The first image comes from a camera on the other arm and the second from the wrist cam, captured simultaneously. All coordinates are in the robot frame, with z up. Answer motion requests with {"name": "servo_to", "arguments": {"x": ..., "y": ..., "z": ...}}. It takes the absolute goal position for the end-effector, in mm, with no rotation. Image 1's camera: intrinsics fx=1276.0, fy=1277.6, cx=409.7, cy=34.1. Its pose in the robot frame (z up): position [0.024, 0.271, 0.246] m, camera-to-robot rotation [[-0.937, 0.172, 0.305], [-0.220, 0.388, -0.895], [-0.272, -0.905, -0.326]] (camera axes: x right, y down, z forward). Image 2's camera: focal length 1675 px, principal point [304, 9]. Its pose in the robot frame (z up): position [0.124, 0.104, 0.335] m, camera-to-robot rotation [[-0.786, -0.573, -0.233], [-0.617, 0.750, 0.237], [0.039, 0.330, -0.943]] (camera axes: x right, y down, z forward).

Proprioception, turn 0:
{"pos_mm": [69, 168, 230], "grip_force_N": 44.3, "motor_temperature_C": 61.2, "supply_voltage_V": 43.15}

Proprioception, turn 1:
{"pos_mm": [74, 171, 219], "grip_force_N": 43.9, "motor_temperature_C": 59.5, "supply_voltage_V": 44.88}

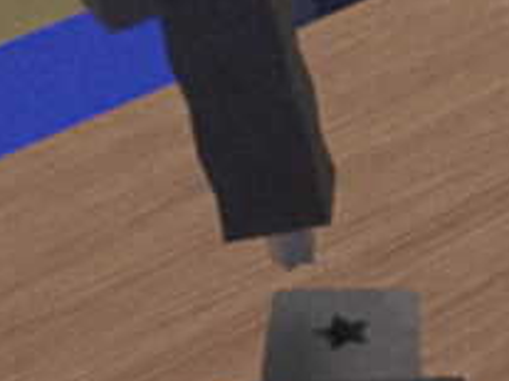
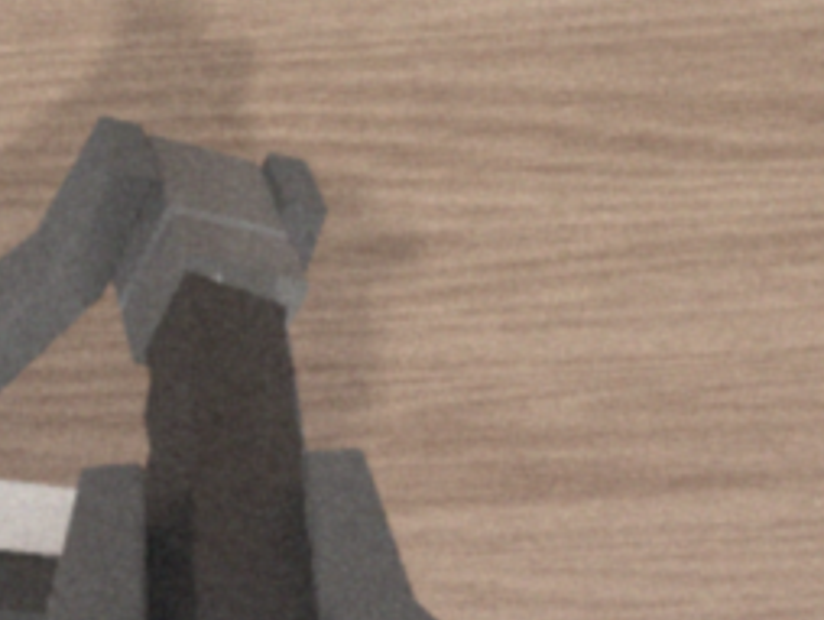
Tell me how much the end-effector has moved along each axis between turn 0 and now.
[5, 3, -11]
